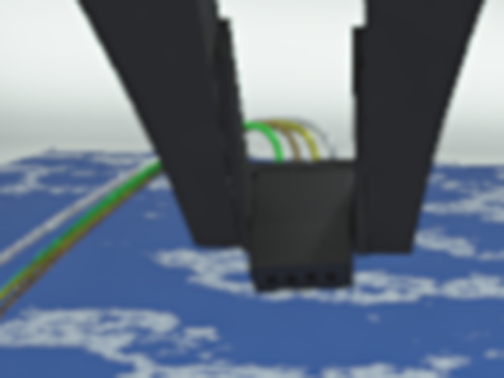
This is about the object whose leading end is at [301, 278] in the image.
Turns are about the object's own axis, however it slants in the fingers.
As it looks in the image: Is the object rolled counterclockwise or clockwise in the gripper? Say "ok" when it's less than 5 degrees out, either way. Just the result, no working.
counterclockwise
